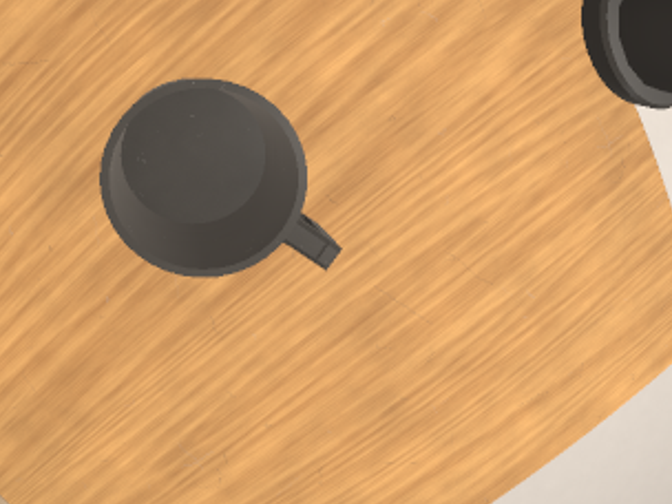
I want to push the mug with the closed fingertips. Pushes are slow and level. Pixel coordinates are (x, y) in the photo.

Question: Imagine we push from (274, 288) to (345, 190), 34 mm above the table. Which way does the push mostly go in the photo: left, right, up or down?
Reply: up

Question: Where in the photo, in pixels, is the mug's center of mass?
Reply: (208, 170)

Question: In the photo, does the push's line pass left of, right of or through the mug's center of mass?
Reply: Right of it

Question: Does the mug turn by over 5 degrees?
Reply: Yes.
